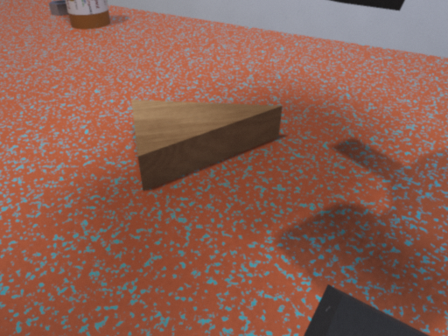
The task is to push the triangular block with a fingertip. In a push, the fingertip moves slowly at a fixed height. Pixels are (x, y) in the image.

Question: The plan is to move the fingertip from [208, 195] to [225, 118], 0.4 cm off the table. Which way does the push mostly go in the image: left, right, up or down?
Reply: up

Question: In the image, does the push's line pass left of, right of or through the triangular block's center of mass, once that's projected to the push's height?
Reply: Right of it

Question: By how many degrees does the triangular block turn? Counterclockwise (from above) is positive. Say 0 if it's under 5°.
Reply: 37
